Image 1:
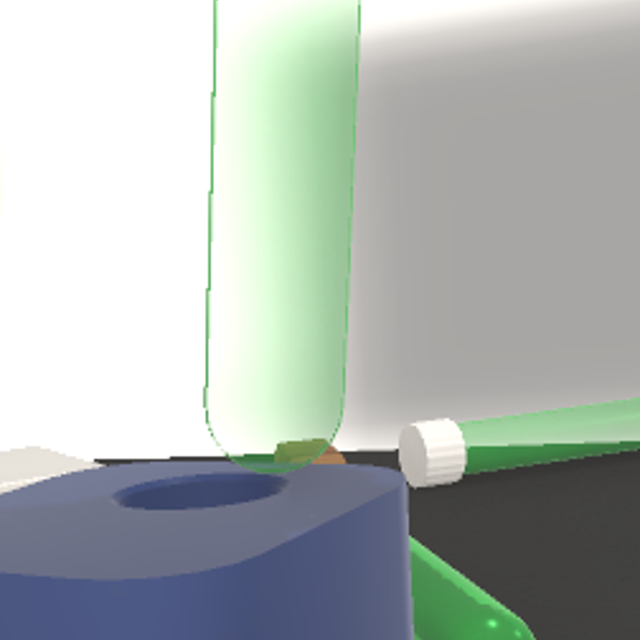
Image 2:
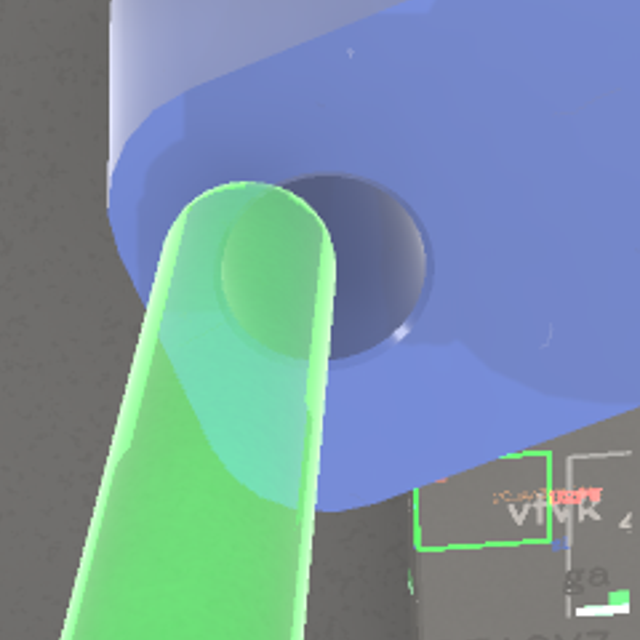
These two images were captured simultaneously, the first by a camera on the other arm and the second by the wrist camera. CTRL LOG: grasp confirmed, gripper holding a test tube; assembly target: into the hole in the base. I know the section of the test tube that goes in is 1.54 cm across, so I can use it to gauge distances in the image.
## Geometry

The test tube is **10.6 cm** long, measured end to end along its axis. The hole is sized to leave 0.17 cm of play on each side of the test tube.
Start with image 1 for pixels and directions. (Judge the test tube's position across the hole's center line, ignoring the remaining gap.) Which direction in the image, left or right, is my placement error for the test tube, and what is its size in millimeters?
Right, 8 mm

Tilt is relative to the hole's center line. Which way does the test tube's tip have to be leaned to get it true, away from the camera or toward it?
Away

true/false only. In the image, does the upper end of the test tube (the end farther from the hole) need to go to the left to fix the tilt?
true

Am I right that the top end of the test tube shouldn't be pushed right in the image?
Yes

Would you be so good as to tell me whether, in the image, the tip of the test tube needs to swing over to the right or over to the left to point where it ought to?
It needs to swing 6° over to the right.
